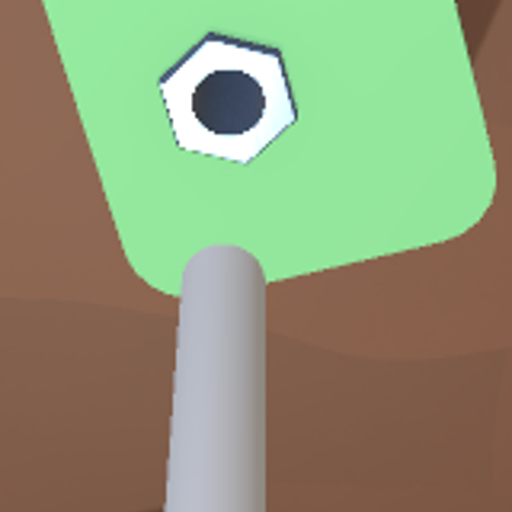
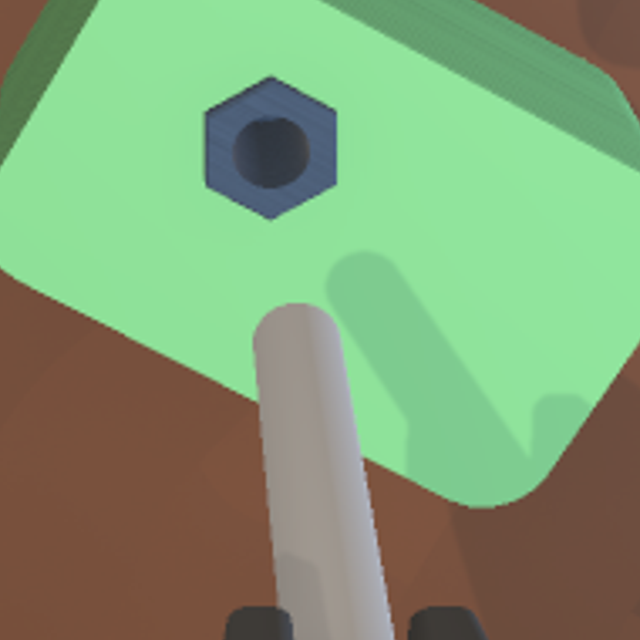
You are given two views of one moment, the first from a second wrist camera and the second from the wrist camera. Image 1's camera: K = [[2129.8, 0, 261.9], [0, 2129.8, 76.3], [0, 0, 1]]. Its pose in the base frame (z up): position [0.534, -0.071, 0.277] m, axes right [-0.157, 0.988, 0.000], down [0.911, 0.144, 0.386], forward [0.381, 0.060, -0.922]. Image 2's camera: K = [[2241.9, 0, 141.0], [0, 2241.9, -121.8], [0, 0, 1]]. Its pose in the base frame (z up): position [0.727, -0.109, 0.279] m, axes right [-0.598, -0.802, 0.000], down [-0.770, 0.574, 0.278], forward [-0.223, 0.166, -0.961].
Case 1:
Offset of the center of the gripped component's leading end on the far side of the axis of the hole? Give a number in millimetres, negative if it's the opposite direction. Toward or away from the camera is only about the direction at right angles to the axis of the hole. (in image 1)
0.0

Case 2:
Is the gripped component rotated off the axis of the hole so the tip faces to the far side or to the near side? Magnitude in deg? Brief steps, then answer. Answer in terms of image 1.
Tip at x=223, y=281
30 mm back along its center line: x=217, y=442
If it were straight, that would be at x=217, y=442
The difference has a component of 0.2 px to the far side
At about 9.7 px/mm, that's 0.2 / 9.7 = 0.0 mm
Its tail end leans asin(0.0 / 30) = 0° that way
=> 0°

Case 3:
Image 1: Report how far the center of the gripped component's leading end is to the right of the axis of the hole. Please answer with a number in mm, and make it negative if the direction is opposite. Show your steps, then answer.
Tip at x=223, y=281, hole at x=228, y=102
Gap along the axis ≈ 45.7 mm
Pushed straight in, it lands at x=229, y=102
Its miss has a component of 1.4 px right
Scale that way ≈ 8.26 px/mm
Offset = 1.4 / 8.26 = 0.2 mm
=> +0.2
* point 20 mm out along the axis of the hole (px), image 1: x=225, y=173
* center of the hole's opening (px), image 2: x=271, y=152
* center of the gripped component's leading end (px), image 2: x=296, y=342
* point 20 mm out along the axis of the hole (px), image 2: x=281, y=226
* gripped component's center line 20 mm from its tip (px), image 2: x=311, y=451
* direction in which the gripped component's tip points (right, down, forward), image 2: [0.00, -0.28, 0.96]
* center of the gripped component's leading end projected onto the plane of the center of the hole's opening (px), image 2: x=270, y=153
